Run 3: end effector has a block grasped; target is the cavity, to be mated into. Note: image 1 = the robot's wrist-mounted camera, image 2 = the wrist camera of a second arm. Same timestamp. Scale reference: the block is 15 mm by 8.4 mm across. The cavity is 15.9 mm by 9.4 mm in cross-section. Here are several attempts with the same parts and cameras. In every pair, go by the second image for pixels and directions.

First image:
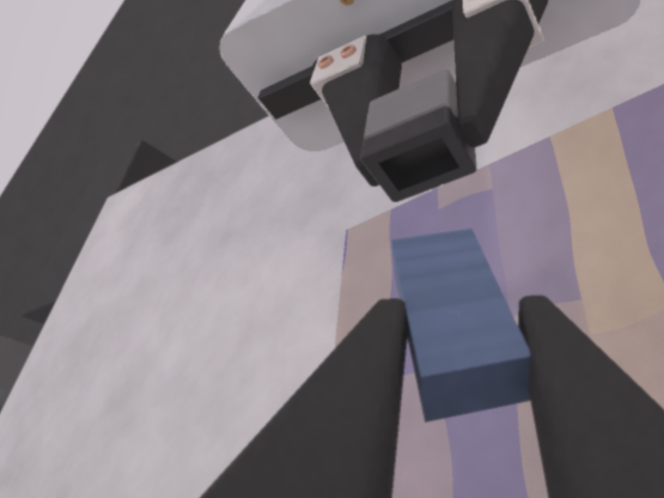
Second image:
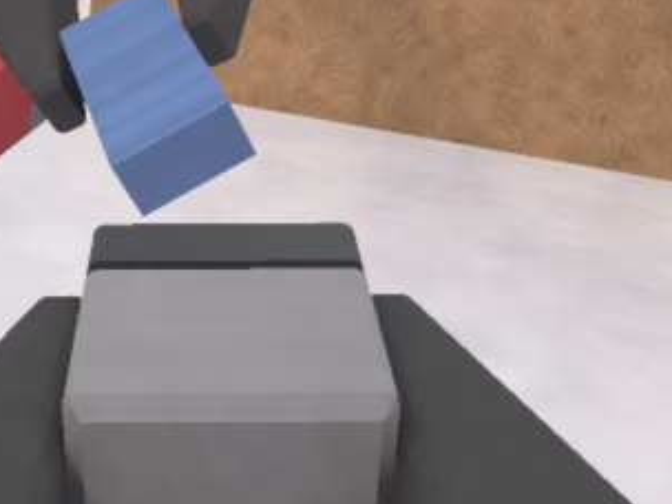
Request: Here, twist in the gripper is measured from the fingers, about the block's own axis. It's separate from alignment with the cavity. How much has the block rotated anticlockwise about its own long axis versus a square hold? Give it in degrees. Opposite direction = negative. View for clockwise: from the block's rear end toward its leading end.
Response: 1.4
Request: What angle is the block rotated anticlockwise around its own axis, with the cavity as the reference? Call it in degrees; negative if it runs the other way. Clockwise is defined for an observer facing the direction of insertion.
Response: -25.3
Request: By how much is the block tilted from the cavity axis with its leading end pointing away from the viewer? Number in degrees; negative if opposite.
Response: 7.8
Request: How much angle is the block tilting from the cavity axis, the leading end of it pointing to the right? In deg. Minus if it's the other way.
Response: 16.1
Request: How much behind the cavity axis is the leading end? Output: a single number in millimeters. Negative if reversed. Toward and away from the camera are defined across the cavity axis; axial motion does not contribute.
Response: 0.3
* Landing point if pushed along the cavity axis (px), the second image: (181, 301)

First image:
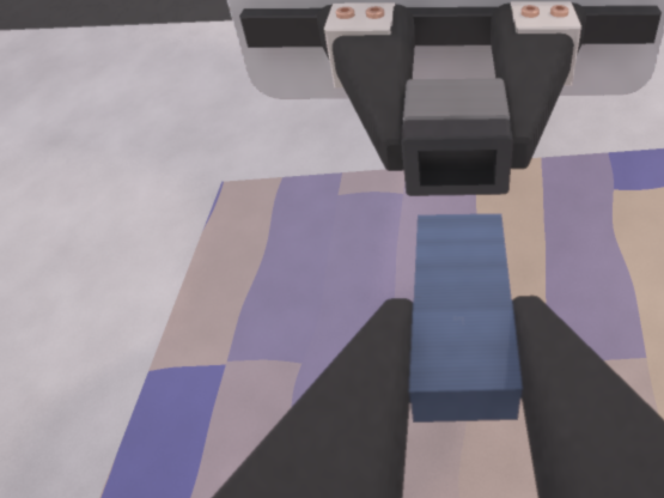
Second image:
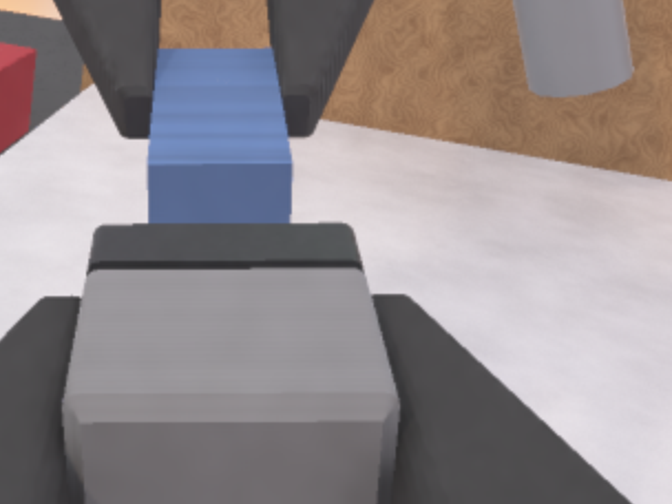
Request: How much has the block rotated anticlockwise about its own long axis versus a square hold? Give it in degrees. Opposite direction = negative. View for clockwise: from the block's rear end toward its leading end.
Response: 0.0
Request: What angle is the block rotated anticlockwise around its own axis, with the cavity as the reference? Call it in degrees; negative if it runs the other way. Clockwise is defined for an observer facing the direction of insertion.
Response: 0.0
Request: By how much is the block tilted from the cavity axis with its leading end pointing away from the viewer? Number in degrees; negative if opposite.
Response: 0.0
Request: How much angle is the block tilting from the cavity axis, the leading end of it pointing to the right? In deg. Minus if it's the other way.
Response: 0.0
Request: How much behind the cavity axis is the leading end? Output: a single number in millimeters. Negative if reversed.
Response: 0.0
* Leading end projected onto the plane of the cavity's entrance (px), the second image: (223, 298)

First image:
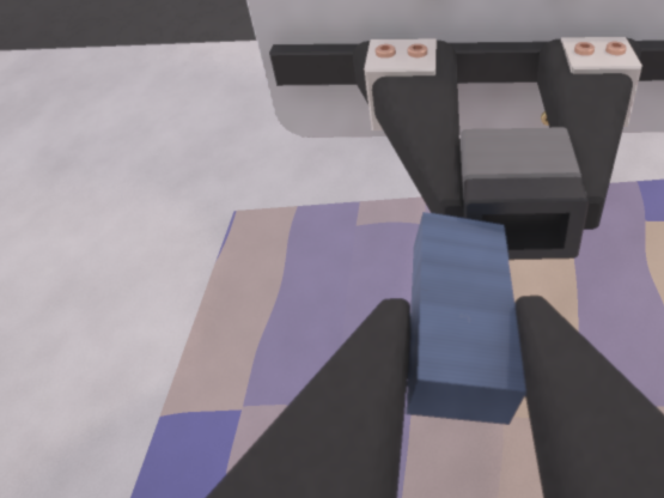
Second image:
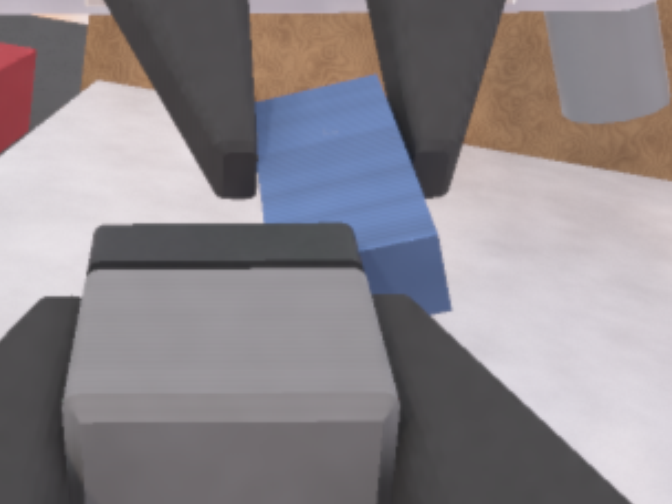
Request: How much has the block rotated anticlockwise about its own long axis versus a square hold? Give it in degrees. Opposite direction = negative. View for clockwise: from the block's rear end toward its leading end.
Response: -14.0
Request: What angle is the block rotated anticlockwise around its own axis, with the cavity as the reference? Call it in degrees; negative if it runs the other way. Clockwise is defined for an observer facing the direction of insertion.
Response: -14.0
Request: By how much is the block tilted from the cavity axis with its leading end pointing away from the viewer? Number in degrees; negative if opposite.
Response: 2.4
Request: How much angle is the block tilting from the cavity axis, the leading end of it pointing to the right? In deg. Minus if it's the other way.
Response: 0.0
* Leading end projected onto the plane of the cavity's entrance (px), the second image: (363, 295)
